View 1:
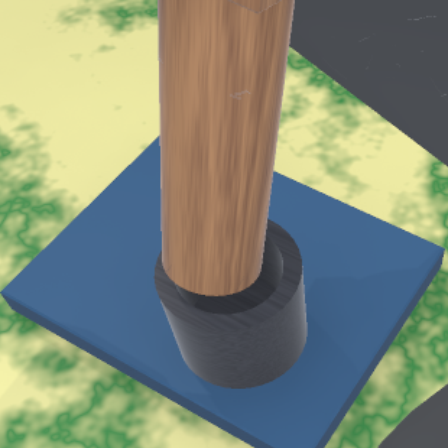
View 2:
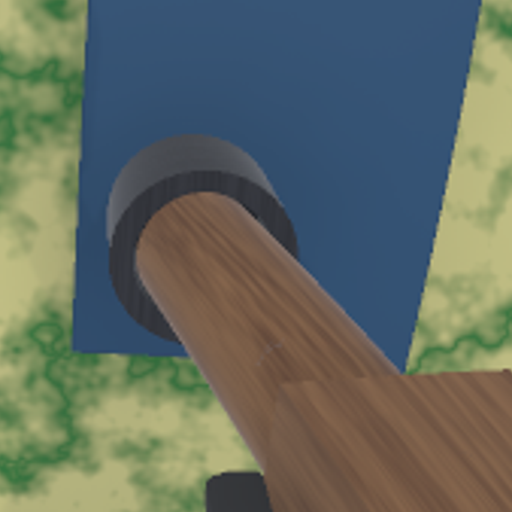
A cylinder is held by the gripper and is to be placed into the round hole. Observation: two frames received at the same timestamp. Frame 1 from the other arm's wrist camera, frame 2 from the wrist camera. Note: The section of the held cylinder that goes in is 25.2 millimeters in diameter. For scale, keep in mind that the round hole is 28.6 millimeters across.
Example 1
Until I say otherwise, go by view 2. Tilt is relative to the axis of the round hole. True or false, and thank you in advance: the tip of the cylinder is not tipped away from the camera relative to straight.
True

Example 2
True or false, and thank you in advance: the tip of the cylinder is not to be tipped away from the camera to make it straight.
False

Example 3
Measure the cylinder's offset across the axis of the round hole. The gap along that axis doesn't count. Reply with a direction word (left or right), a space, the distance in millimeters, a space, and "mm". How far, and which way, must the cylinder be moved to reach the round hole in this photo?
right 0.7 mm

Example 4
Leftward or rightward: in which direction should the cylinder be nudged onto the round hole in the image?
Rightward

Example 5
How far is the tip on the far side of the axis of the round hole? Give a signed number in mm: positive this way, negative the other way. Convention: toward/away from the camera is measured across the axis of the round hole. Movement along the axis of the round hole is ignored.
-3.6

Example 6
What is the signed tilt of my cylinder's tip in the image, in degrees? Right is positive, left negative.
-12°

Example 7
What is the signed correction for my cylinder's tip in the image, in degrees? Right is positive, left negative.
12°
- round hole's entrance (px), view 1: [228, 268]
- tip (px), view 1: [212, 260]
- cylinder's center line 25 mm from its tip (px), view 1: [216, 181]
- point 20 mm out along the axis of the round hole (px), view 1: [217, 217]
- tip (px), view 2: [197, 251]
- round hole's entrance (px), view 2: [204, 261]
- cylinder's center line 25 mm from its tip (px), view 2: [243, 308]
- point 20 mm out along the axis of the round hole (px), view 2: [214, 299]
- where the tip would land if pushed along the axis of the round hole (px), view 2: [196, 245]
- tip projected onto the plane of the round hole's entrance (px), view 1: [214, 268]

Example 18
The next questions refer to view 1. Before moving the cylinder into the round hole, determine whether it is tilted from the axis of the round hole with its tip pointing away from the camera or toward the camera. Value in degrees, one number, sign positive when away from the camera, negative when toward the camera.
-8

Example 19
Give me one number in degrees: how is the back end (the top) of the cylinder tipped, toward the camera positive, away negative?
-8°

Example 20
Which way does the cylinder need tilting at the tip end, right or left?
Right

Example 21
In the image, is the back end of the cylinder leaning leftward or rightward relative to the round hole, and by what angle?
Rightward, 12°
